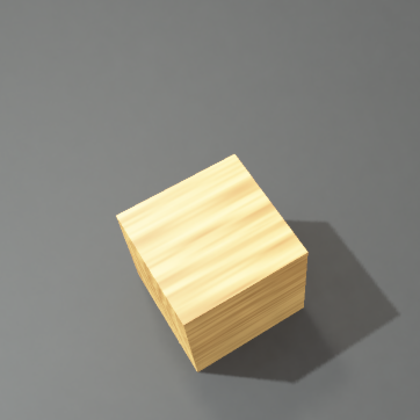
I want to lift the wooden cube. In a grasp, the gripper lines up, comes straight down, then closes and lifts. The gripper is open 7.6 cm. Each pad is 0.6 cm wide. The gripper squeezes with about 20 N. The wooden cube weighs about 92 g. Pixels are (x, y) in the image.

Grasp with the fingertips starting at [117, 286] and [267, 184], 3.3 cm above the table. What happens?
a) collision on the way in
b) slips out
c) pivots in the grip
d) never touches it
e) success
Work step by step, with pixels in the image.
Way in: clear.
The fingers overlap it by 2.0 cm from their tips.
Width at the pads: 5.3 cm
Once gripped, the pads press on it about 5° from head-on.
Weight: about 92 g
Center of mass: [215, 264], 1.4 cm horizontally from the middle of where it's gripped
The pads can hold that.
Answer: e
